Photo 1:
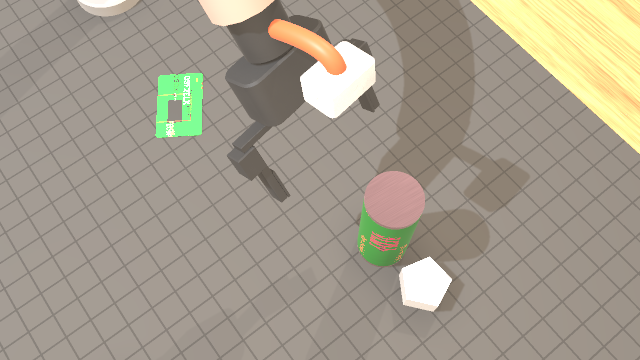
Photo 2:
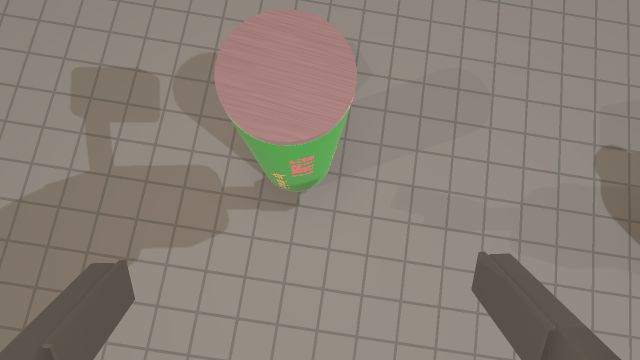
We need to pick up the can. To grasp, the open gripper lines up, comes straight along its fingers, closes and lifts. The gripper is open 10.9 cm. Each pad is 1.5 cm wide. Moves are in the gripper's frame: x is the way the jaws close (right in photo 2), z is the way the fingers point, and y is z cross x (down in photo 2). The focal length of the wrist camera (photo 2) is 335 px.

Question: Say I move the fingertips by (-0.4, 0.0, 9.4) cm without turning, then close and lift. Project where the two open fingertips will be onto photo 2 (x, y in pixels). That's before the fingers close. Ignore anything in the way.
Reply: (203, 176) and (390, 174)

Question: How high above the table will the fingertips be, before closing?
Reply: 5.8 cm

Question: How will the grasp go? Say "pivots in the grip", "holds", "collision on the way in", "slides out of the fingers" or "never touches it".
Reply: slides out of the fingers
